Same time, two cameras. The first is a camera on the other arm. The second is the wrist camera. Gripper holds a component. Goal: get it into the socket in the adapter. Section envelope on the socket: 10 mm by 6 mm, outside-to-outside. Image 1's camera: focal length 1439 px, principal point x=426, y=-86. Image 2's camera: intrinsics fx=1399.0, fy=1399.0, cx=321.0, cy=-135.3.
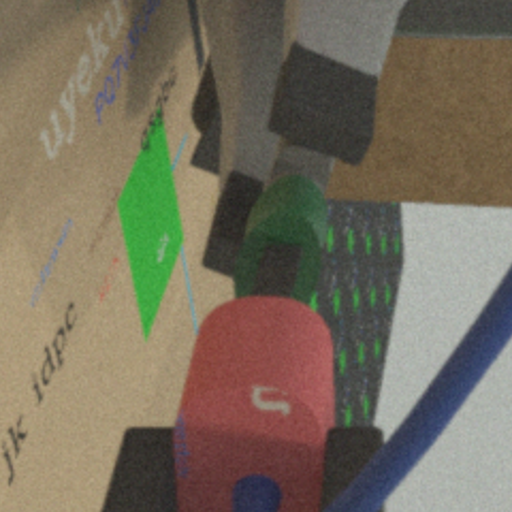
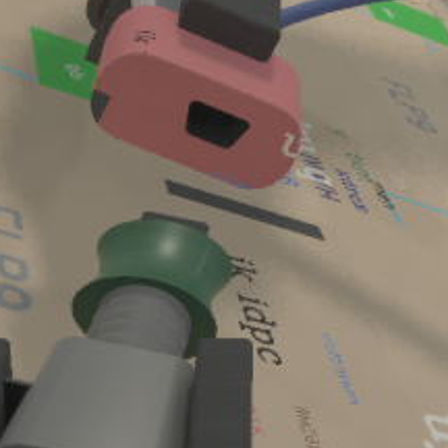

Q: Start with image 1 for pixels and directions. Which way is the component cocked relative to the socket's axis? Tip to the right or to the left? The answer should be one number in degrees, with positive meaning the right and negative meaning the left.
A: -1
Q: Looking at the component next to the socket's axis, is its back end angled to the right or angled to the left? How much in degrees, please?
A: Right, 1 deg
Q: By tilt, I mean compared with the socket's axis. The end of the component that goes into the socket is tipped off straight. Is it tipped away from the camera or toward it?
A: toward
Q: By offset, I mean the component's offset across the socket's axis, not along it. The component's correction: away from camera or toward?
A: Toward the camera.
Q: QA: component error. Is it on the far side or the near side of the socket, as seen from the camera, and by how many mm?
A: Far side, 3.8 mm
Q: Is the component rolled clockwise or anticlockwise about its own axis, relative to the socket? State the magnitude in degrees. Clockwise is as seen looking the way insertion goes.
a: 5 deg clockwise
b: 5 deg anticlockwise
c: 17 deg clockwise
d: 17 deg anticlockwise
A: d
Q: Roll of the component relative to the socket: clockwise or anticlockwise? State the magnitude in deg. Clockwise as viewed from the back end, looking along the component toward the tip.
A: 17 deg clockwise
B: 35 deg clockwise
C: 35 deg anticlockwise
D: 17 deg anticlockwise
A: D
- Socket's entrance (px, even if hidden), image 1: x=272, y=396
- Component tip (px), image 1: x=272, y=293
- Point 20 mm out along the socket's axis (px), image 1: x=287, y=295
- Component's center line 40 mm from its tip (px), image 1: x=298, y=176
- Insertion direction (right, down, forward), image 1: [0.00, 0.34, -0.94]
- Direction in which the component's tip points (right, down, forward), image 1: [0.00, 0.21, -0.98]
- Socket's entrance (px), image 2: x=214, y=126
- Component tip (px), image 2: x=174, y=232
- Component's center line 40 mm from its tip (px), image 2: x=103, y=435
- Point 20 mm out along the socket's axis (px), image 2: x=207, y=202
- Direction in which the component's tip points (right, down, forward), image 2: [0.09, -0.29, 0.95]
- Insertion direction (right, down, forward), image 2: [-0.03, -0.35, 0.94]
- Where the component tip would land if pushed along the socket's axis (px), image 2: x=186, y=132
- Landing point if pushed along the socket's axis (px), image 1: x=250, y=420
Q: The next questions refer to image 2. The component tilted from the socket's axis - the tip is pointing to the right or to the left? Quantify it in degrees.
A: Right, 7 deg
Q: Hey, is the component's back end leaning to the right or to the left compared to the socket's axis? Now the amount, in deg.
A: Left, 7 deg
